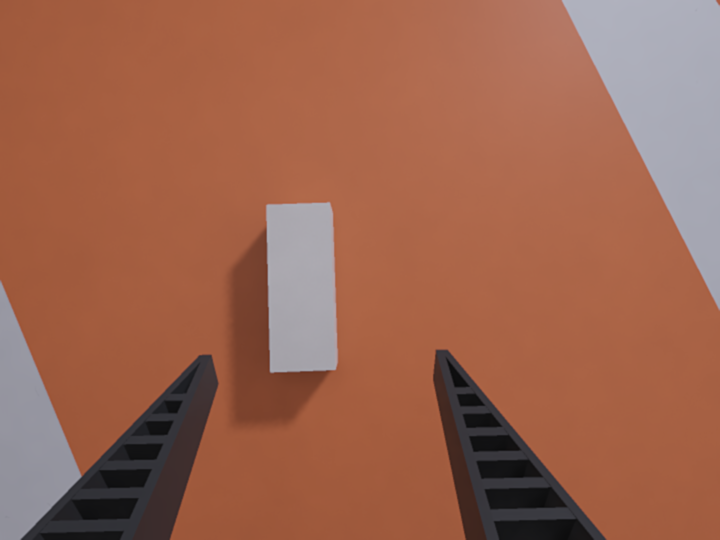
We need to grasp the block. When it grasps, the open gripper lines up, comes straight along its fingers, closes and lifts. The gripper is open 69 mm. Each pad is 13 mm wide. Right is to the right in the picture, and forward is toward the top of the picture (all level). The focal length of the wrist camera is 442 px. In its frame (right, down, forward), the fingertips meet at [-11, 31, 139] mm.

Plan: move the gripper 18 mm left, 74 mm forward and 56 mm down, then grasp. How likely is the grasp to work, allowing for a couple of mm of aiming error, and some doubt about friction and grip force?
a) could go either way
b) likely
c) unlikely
c

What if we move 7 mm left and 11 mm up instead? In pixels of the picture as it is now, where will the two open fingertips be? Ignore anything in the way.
[178, 375] and [415, 370]

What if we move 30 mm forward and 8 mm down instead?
[224, 276] and [429, 272]

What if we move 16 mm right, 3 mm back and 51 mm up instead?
[211, 423] and [557, 415]

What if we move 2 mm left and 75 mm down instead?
[260, 344] and [402, 341]
